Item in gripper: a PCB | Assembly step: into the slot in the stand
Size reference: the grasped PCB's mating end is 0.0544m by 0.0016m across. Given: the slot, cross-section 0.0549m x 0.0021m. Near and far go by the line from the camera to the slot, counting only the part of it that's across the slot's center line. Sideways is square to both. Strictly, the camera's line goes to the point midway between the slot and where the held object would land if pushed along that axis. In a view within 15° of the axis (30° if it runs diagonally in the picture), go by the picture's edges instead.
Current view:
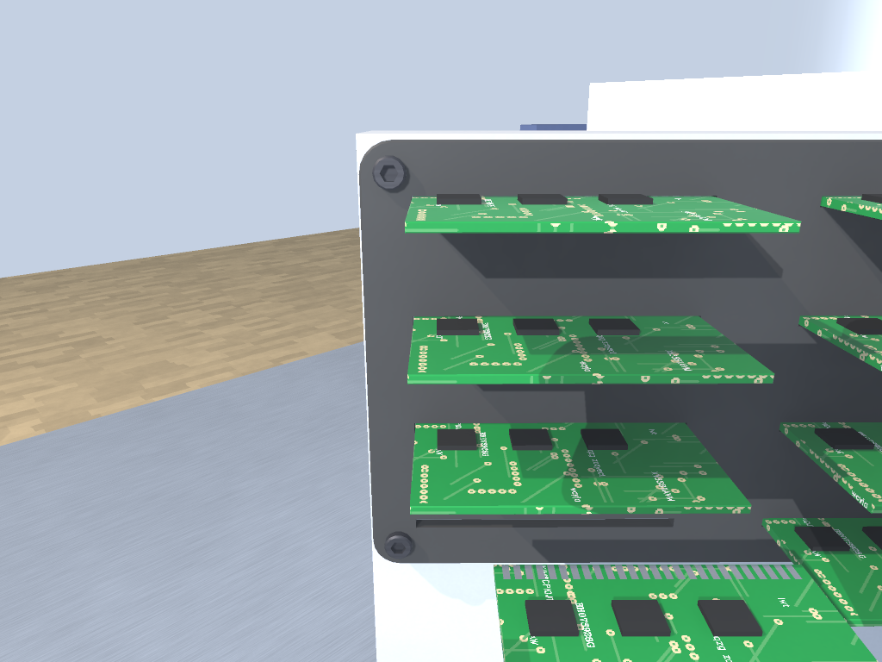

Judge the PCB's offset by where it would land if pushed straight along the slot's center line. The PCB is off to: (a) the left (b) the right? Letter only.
b
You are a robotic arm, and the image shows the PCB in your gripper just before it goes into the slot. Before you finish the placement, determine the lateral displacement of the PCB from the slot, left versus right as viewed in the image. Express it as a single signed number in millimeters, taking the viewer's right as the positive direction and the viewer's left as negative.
+16 mm
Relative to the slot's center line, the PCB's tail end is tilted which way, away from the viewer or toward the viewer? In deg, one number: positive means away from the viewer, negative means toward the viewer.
1
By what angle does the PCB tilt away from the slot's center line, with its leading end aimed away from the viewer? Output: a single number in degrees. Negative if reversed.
-1
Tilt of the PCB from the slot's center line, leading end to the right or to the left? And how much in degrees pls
right, 1 degree
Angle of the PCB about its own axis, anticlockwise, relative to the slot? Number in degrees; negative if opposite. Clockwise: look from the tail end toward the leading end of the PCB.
0
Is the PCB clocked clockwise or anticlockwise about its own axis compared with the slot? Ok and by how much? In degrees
0 degrees
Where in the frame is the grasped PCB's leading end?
[646, 567]
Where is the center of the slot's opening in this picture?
[544, 523]
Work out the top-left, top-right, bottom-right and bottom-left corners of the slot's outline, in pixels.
[417, 519], [672, 518], [671, 526], [417, 527]
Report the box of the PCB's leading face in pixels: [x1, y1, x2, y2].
[497, 563, 796, 571]
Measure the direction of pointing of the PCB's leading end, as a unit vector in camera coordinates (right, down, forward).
[0.00, -0.33, 0.95]
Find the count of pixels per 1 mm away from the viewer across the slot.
4.0
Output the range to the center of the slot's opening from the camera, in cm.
14.4 cm
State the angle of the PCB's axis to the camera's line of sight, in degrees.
42 degrees
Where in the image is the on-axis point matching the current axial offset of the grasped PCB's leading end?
[564, 595]
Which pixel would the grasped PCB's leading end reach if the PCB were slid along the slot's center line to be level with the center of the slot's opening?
[614, 498]
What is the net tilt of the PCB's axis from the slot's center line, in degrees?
1 degree
